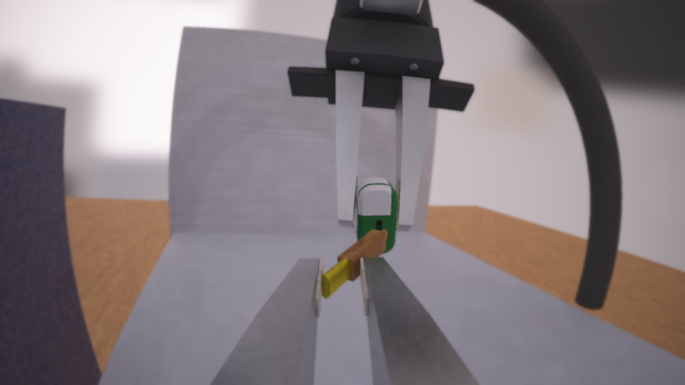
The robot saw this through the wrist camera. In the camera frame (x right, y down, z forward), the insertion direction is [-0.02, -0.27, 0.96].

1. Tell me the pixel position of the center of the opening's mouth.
(379, 225)
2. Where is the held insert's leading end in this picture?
(384, 234)
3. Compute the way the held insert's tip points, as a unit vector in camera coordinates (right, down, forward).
[0.52, -0.26, 0.82]
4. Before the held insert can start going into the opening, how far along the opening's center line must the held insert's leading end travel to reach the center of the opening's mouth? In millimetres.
12.1 mm
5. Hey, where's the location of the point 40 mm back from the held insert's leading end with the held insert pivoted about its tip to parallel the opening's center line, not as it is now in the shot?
(401, 284)
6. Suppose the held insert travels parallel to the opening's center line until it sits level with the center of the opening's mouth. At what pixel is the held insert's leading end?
(381, 224)
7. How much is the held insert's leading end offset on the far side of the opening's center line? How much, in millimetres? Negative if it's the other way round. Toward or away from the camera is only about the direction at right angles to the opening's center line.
-0.2
